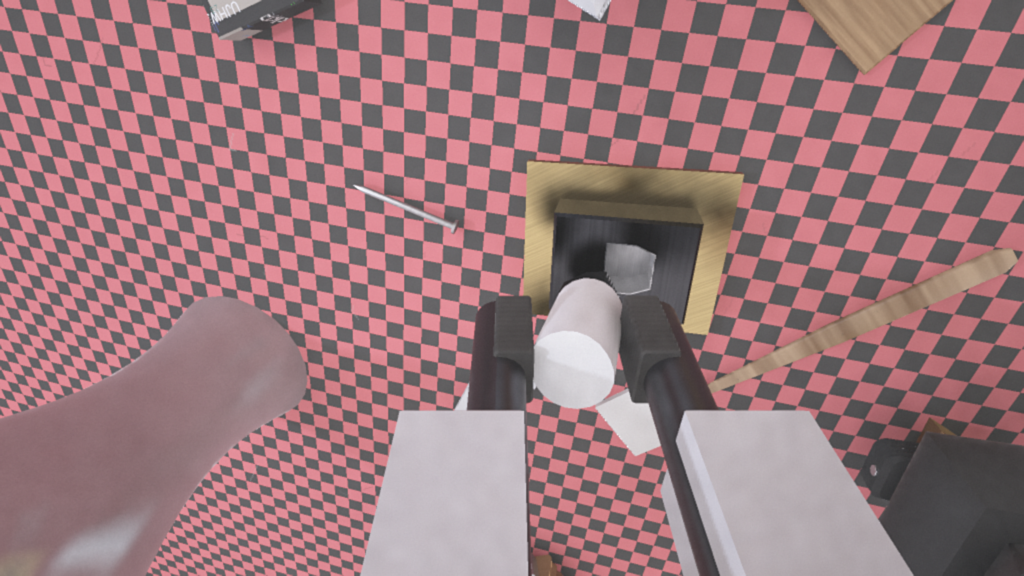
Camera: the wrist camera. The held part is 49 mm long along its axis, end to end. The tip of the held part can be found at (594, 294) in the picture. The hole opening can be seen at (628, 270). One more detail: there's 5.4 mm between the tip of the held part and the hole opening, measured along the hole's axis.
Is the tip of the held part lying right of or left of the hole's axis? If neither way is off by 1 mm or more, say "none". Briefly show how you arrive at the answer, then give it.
Leading end at (594, 294), hole at (628, 270)
Gap along the axis ≈ 5.4 mm
Pushed straight in, it lands at (595, 287)
Its miss has a component of 31.8 px left
Scale that way ≈ 3.14 px/mm
Offset = 31.8 / 3.14 = 10.1 mm
Answer: Left
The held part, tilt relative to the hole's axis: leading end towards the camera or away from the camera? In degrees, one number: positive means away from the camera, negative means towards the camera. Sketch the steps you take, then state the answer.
Leading end at (594, 294)
30 mm back along its center line: (581, 335)
If it were straight, that would be at (587, 344)
The difference has a component of 7.7 px towards the camera
At about 3.22 px/mm, that's 7.7 / 3.22 = 2.4 mm
Its back end leans asin(2.4 / 30) = 5° that way, so its leading end points away from the camera
Answer: 5
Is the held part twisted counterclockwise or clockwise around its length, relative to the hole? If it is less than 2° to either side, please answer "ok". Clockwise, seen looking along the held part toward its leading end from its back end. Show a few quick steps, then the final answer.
Across its leading end, its midline runs from (575, 302) to (614, 286)
Matched to the hole, that would run from (572, 291) to (616, 297)
So it's rolled about 32° counterclockwise
Answer: Counterclockwise
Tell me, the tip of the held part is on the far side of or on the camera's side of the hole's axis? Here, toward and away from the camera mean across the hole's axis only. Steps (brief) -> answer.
Leading end at (594, 294), hole at (628, 270)
Gap along the axis ≈ 5.4 mm
Pushed straight in, it lands at (595, 287)
Its miss has a component of 19.1 px away from the camera
Scale that way ≈ 2.8 px/mm
Offset = 19.1 / 2.8 = 6.8 mm
Answer: Far side
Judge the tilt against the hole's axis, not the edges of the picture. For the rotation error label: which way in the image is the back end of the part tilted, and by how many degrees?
Left, 3°
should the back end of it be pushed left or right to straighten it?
right
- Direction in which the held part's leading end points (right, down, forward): [0.26, -0.35, 0.90]
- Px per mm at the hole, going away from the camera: 2.9
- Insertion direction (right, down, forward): [0.21, -0.43, 0.88]
